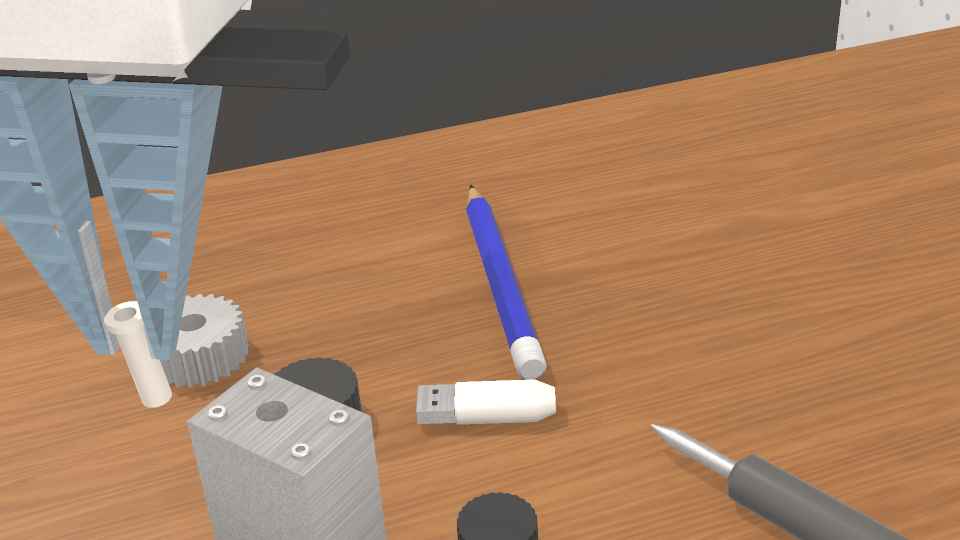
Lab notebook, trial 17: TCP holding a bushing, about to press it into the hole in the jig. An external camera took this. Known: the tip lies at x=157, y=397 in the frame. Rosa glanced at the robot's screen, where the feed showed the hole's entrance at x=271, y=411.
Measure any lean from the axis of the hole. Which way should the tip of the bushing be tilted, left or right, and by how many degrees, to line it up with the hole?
Left, 5 degrees
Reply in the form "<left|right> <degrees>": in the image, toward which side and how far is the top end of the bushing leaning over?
left 5
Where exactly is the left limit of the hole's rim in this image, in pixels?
x=256, y=415
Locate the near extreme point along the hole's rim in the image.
x=274, y=421
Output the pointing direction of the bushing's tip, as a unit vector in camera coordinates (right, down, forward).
[0.13, 0.81, 0.58]
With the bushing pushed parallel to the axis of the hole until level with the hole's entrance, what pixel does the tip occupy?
x=165, y=429
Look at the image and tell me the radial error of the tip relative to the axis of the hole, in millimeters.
26.4 mm
